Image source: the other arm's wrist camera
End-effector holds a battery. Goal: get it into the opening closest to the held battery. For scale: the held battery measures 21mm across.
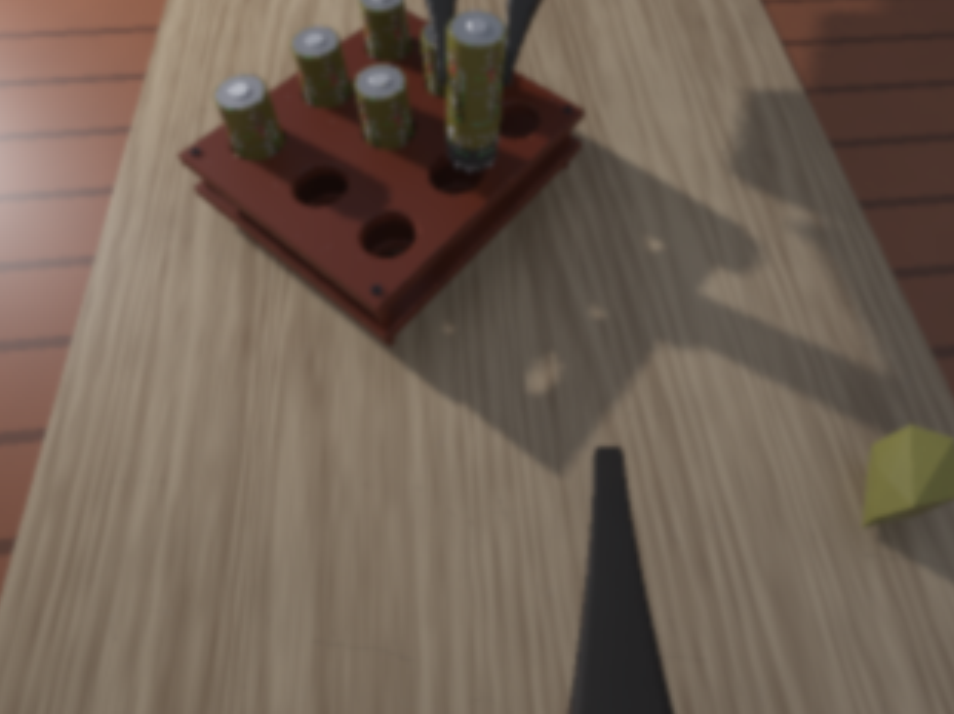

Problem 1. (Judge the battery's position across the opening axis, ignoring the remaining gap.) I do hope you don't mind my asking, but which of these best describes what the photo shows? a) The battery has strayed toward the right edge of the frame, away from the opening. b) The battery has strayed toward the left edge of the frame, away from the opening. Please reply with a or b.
a
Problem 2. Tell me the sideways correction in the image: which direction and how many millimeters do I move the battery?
Left, 7.7 mm
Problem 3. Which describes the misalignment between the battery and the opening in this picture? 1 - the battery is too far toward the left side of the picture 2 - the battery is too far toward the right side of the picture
2
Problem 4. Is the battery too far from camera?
Yes
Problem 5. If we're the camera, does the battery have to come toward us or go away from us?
toward us
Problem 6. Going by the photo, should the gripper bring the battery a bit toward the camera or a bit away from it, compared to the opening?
A bit toward the camera, 7.5 mm.
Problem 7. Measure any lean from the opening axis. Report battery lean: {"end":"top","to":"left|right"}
{"end":"top","to":"right"}
